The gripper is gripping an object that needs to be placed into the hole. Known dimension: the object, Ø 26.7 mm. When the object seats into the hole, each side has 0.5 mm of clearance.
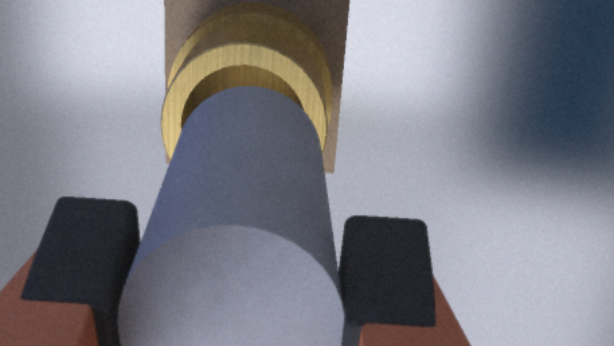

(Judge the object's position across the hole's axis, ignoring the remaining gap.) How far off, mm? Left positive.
-2.2 mm

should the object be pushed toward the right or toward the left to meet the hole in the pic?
toward the left

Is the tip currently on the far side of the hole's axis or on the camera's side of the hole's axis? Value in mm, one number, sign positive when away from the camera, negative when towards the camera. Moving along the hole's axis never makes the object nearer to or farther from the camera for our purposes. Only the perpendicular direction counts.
-4.0

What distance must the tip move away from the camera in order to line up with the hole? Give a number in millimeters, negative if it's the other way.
4.0

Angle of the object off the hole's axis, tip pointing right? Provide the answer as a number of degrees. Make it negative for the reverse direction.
-1

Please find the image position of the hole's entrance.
[243, 128]

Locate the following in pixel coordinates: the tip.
[249, 158]

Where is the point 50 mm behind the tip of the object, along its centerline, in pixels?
[236, 283]

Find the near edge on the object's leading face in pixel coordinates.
[263, 87]

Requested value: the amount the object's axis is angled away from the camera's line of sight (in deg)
19°

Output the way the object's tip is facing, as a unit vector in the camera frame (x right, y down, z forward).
[0.02, -0.47, 0.88]

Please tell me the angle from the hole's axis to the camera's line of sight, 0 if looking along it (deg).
17°

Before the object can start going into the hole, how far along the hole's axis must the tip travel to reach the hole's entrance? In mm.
30.3 mm

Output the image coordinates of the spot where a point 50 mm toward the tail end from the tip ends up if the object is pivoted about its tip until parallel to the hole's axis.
[228, 282]

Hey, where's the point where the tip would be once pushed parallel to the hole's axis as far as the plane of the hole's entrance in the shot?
[257, 113]
